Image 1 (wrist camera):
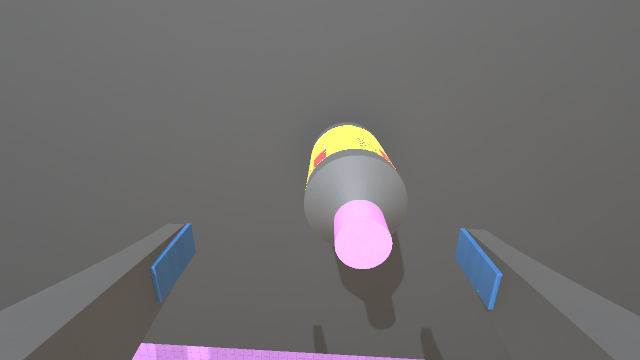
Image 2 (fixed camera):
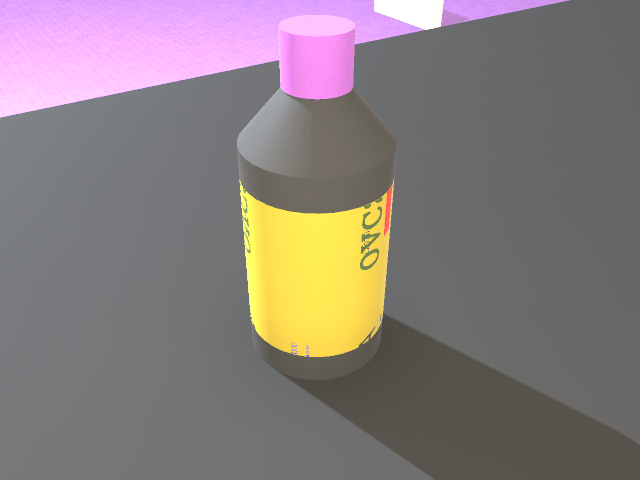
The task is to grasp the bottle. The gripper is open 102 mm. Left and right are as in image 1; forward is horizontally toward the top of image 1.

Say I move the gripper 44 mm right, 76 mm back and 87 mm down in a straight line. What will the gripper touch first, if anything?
Nothing
